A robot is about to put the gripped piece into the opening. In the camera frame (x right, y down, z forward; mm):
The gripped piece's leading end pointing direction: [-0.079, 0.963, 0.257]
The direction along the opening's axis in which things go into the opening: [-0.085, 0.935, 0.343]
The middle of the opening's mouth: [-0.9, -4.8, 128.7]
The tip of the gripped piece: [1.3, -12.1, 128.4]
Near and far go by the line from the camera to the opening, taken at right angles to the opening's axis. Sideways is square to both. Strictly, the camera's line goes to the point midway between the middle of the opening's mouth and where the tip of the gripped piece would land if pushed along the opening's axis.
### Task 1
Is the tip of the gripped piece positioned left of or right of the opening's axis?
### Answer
Right
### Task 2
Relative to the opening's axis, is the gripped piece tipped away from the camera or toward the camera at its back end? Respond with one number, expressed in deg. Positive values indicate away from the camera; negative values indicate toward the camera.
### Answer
+5.2
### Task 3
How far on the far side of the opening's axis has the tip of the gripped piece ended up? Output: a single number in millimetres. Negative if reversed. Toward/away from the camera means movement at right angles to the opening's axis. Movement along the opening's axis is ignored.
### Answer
+2.3
